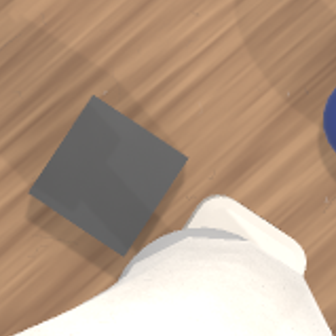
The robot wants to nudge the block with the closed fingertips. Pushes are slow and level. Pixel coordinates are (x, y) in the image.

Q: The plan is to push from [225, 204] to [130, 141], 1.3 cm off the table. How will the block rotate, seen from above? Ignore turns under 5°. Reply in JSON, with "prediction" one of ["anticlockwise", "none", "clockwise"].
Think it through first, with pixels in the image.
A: In the image, it goes mostly left.
The center of mass is at [109, 174].
The push's line passes above the center of mass.
Pushing left, above the center of mass, turns it counterclockwise.
Answer: {"prediction": "anticlockwise"}
